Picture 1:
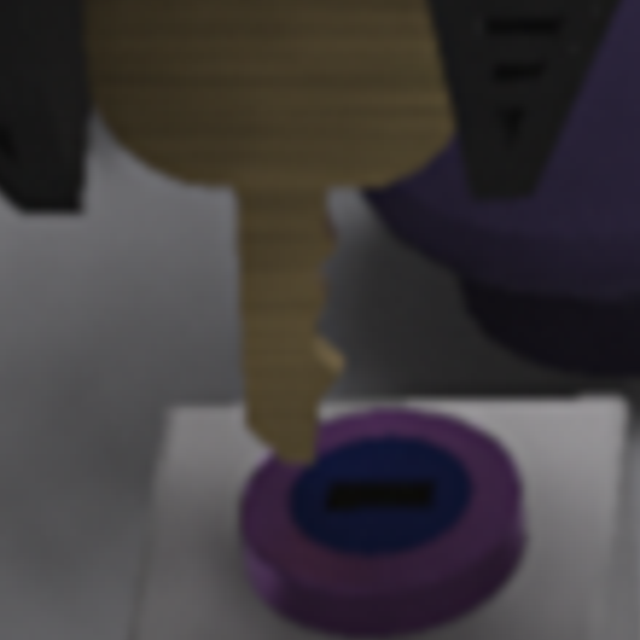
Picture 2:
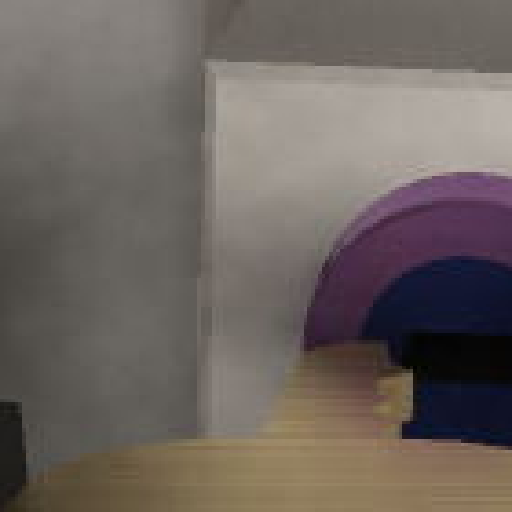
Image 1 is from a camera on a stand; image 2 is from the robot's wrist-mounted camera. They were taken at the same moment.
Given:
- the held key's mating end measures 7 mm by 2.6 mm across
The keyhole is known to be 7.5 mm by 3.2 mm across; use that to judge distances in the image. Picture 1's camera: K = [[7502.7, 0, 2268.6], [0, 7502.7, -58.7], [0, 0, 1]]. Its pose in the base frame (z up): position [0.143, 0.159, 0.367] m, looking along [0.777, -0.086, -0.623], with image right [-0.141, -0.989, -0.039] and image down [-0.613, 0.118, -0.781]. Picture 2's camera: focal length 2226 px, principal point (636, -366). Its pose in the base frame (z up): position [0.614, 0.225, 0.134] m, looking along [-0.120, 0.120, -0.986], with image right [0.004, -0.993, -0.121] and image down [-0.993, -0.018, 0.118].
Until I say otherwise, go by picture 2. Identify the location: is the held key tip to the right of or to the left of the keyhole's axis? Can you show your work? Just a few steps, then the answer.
Leading end at (367, 363), keyhole at (463, 358)
Gap along the axis ≈ 3.3 mm
Pushed straight in, it lands at (374, 339)
Its miss has a component of 91.2 px to the left
Scale that way ≈ 16.46 px/mm
Offset = 91.2 / 16.46 = 5.5 mm
=> left
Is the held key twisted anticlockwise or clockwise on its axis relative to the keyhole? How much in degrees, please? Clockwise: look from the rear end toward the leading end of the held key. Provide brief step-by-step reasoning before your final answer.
Across its leading end, its midline runs from (349, 363) to (385, 363)
Matched to the keyhole, that would run from (349, 363) to (385, 364)
So it's rolled about 1° anticlockwise
=> anticlockwise, 1°
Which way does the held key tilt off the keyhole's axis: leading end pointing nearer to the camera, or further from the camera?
further
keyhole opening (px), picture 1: (380, 495)
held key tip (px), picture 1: (299, 453)
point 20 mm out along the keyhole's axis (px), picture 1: (356, 283)
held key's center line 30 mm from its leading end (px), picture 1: (282, 78)
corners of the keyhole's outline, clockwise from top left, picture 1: (328, 481), (436, 479), (432, 509), (324, 511)
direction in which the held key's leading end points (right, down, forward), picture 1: [-0.08, 0.90, 0.44]
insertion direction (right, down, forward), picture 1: [-0.07, 0.79, 0.61]
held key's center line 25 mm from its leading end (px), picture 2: (317, 492)
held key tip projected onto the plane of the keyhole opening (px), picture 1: (303, 488)
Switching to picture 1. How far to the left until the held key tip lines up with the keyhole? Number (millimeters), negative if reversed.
-5.2
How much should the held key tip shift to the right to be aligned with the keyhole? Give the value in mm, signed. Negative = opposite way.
5.2
